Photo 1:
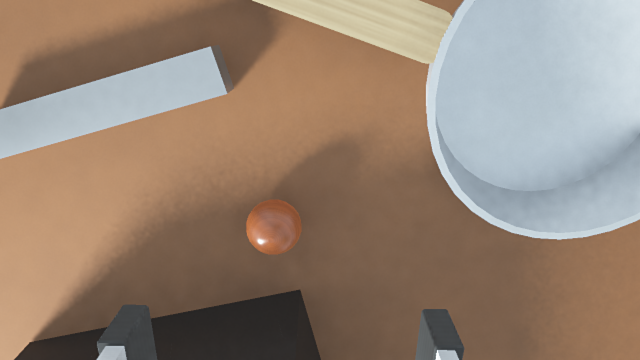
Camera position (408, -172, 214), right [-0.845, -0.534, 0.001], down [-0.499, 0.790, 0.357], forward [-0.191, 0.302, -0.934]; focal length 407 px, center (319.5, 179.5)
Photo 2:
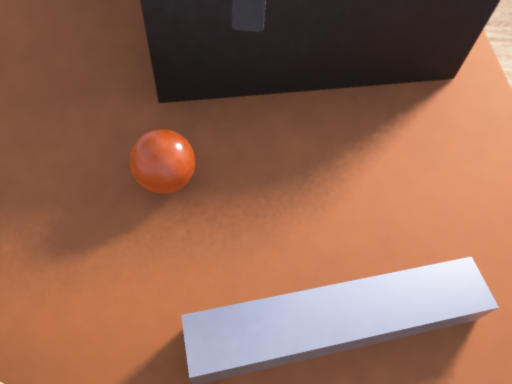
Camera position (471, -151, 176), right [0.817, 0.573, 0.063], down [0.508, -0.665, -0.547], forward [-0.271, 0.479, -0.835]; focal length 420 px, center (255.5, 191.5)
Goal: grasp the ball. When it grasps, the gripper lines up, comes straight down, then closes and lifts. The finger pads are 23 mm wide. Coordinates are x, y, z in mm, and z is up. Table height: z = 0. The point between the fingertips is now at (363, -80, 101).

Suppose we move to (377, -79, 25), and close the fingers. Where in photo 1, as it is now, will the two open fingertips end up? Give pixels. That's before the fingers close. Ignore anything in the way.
(184, 219) and (362, 222)

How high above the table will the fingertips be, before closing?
25 mm

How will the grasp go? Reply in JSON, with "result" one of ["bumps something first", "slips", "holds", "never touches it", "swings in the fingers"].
{"result": "slips"}
